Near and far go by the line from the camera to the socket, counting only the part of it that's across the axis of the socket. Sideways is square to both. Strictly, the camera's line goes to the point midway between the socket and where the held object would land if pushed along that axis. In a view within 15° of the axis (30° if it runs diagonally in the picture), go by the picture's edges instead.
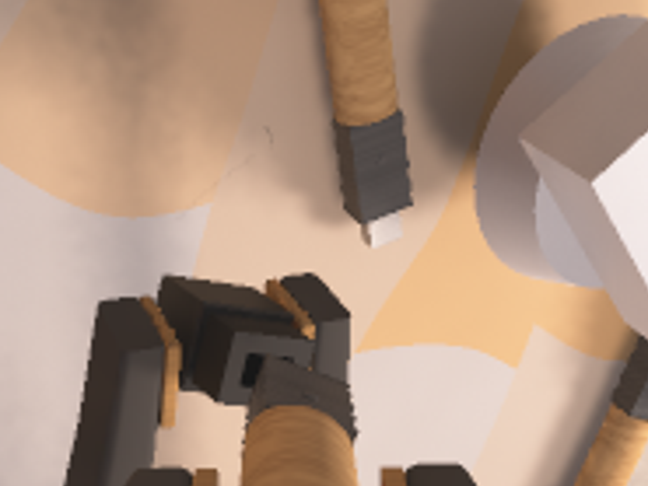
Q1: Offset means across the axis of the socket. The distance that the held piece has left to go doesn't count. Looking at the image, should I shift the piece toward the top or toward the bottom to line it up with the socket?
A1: Shift it toward the bottom of the image.

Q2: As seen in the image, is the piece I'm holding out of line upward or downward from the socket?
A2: upward

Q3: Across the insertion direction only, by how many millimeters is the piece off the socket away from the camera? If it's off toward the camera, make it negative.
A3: +2 mm

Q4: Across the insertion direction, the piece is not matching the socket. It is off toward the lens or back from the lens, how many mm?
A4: Back from the lens, 2 mm.

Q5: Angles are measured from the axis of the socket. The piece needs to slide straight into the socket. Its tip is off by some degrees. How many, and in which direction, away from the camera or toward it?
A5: 27 degrees, away from the camera.

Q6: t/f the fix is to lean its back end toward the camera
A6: false
